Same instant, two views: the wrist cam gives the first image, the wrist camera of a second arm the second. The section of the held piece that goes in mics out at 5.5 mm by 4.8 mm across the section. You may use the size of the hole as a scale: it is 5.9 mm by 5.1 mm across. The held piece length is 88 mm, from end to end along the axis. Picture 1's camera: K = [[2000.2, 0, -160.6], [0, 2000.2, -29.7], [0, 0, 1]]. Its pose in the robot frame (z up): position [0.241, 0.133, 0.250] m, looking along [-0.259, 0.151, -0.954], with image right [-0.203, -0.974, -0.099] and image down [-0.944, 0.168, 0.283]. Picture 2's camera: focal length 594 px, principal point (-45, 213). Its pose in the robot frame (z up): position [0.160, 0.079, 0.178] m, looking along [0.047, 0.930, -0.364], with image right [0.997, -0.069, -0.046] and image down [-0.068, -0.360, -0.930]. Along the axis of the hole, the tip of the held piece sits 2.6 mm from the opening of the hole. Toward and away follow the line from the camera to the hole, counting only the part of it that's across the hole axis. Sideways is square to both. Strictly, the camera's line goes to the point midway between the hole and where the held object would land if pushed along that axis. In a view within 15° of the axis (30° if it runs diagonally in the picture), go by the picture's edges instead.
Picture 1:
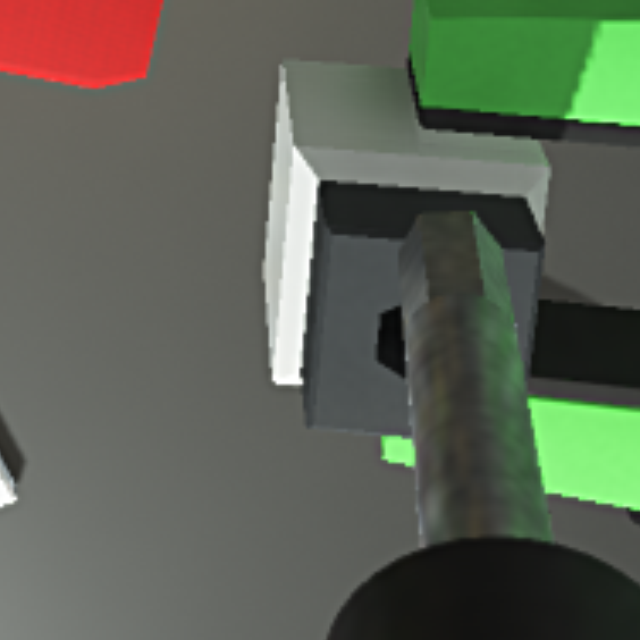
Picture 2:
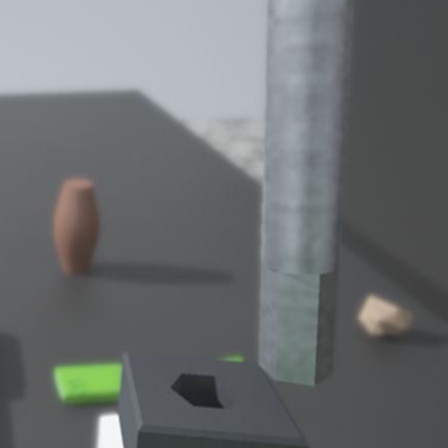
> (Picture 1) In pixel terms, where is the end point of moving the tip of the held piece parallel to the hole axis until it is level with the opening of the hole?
(443, 229)
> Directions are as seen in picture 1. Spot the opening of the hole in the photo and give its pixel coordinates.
(423, 341)
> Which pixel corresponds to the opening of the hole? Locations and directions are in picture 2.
(204, 390)
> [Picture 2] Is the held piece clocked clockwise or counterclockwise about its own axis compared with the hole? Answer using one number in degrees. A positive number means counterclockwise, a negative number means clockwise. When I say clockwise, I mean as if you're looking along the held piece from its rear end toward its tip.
-19
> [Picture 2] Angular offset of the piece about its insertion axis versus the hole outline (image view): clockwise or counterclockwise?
clockwise
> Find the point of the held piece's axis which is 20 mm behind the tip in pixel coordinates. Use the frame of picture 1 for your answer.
(475, 452)
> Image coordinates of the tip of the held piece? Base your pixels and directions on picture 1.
(448, 248)
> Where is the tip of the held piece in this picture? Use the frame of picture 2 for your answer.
(294, 373)
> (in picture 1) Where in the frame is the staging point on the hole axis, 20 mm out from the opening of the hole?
(468, 521)
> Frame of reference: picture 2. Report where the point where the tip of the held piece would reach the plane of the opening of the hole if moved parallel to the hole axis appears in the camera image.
(289, 399)
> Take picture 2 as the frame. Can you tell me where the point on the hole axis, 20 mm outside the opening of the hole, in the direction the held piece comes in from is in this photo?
(233, 172)
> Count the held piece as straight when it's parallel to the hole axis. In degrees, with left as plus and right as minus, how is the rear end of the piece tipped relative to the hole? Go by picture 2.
+6°
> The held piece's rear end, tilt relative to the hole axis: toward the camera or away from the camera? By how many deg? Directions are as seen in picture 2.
away, 1°
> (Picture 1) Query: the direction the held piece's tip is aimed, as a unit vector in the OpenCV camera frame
[0.22, -0.35, 0.91]
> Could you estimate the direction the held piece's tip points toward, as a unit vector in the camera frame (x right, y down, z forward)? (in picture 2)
[0.10, 0.97, 0.24]
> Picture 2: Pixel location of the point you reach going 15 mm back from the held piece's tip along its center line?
(301, 203)
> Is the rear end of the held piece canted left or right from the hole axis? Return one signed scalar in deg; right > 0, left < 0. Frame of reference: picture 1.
-4
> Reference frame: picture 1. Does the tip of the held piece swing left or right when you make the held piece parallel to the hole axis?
left
